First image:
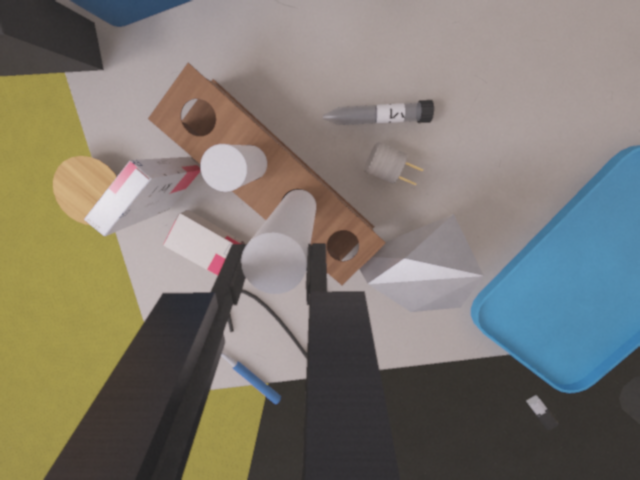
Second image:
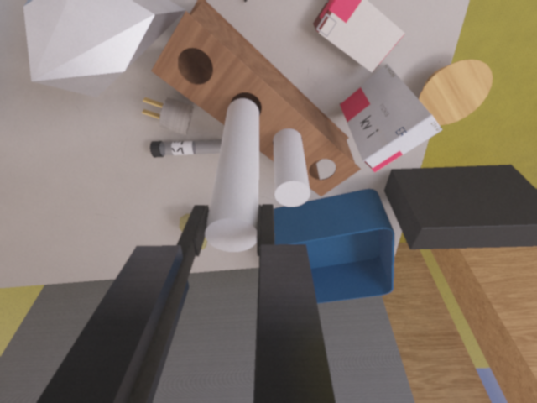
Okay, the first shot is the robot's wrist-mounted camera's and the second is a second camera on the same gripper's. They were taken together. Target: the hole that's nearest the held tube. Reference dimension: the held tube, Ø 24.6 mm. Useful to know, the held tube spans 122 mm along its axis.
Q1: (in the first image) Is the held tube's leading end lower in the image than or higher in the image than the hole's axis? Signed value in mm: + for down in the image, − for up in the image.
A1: -0.7
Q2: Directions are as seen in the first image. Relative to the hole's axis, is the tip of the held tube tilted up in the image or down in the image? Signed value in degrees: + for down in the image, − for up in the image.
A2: -1
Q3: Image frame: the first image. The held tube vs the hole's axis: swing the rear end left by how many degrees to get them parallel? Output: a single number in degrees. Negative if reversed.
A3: -1
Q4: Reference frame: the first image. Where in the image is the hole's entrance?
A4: (297, 205)
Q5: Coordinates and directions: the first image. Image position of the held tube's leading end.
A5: (299, 206)
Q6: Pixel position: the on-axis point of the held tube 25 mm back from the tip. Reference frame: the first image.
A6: (296, 213)
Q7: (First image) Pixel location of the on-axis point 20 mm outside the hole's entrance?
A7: (295, 210)
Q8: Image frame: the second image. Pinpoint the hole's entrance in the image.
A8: (245, 108)
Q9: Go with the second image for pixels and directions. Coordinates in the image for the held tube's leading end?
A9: (243, 113)
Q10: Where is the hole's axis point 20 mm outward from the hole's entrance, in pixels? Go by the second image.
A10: (244, 120)
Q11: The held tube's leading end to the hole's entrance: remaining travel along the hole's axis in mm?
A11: 7.5 mm
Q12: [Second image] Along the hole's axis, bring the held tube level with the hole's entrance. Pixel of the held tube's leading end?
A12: (243, 108)
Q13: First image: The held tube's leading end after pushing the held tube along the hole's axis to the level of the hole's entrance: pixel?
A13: (299, 204)
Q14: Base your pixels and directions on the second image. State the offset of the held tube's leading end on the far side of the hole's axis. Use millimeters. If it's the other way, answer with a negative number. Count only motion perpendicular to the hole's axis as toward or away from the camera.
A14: +1.0
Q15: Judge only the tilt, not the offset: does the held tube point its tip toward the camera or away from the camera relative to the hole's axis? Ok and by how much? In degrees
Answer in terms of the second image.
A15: 1° away
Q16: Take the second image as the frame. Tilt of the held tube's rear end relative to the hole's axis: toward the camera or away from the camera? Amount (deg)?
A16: 1° toward
